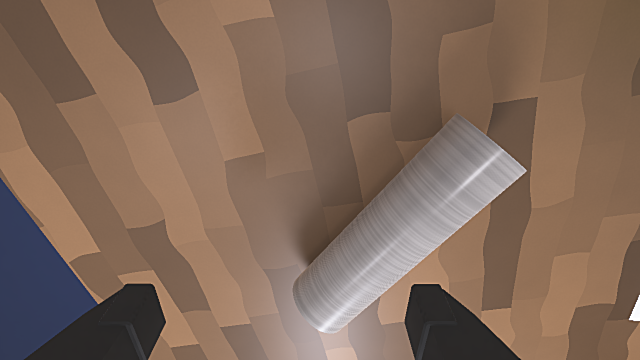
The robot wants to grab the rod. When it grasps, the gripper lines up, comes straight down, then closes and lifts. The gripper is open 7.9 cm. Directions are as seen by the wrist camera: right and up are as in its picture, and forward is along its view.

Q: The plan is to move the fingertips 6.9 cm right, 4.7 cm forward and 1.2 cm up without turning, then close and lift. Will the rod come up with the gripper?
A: No.
